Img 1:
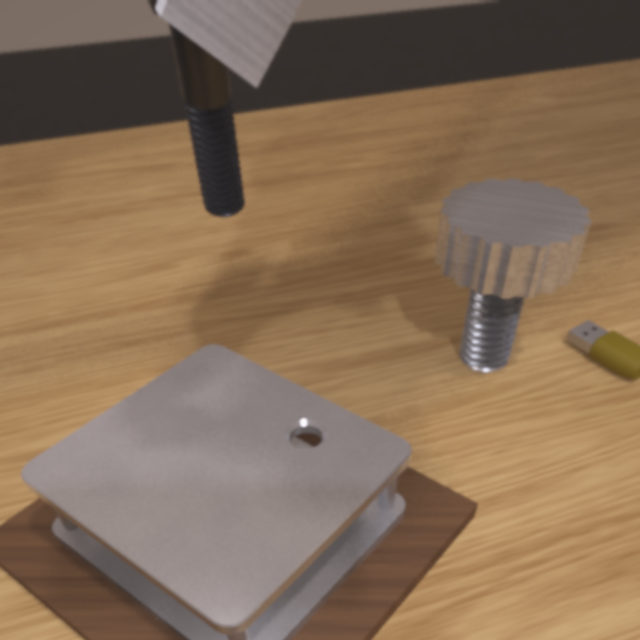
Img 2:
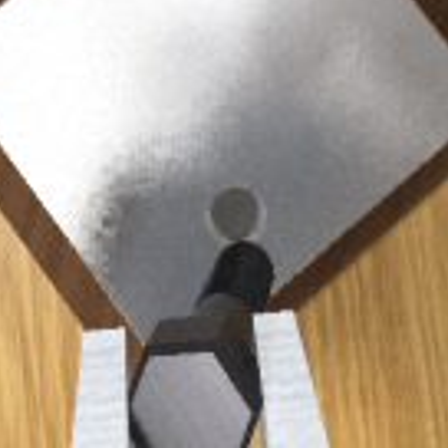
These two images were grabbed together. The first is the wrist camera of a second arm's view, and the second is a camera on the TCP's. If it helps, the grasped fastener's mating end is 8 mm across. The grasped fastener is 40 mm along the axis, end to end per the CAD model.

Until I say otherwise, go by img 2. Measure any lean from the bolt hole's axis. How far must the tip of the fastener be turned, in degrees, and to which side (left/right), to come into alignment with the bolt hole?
12 degrees, left

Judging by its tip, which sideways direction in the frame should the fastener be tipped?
Left

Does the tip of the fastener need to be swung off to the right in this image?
No.

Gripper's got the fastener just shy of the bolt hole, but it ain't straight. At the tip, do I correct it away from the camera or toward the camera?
Toward

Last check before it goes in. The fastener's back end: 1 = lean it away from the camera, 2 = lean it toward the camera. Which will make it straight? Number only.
1

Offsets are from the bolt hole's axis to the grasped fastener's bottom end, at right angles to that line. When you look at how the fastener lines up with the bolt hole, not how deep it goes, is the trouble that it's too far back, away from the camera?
No
